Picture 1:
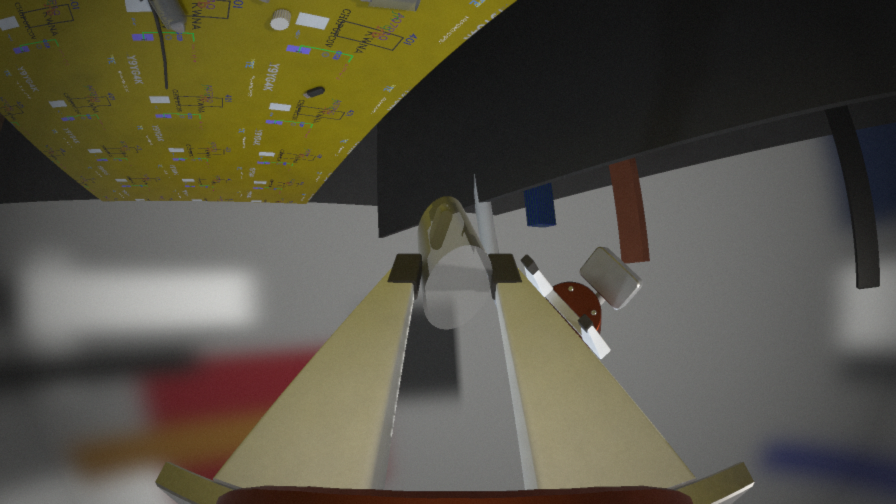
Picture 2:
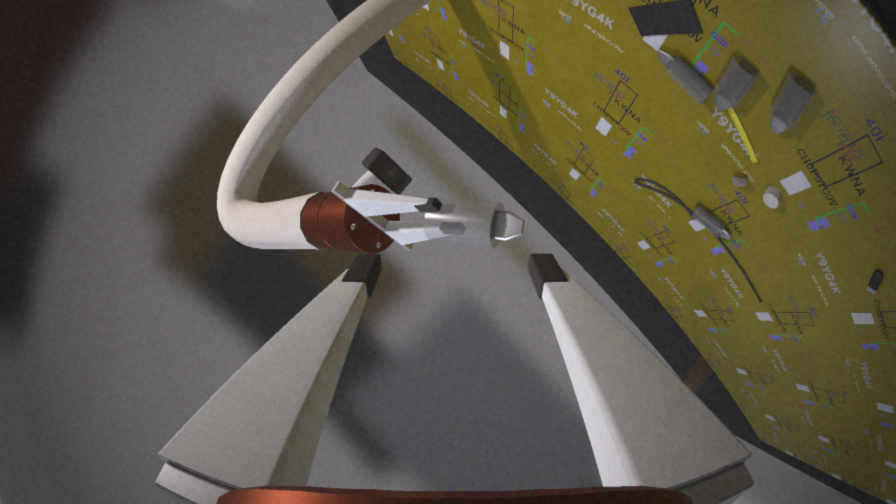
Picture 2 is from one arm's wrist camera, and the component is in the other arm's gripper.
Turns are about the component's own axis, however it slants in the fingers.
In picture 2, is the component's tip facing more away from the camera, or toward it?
toward

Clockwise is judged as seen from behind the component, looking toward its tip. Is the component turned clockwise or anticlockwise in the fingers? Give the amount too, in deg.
20 degrees clockwise
